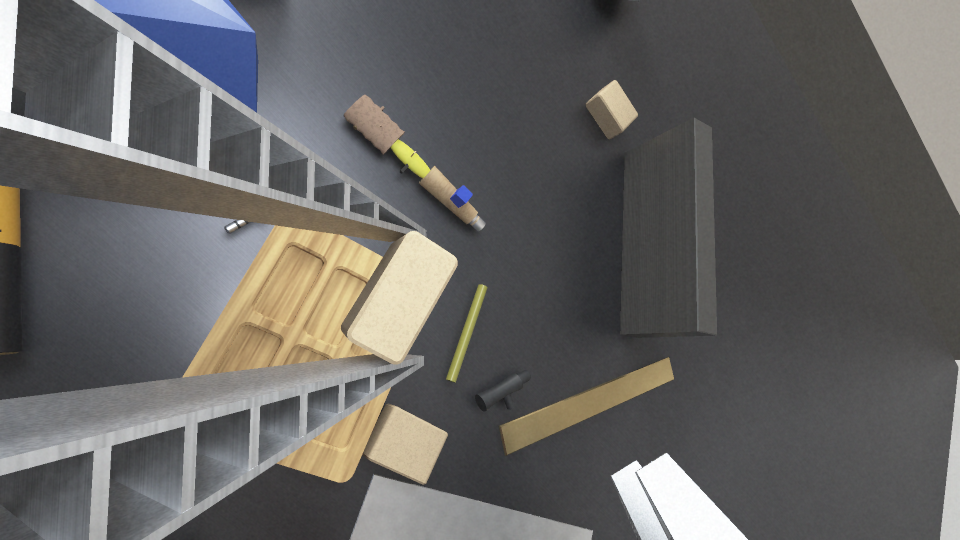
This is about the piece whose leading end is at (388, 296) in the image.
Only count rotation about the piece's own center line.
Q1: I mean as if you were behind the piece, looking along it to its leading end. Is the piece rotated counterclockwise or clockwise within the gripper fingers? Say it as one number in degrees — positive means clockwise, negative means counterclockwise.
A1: 29.7
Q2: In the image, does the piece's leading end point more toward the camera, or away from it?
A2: away
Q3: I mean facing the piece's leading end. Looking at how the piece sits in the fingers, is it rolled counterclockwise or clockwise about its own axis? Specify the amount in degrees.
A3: counterclockwise, 29.7 deg
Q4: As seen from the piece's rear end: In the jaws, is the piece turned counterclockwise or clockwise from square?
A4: clockwise
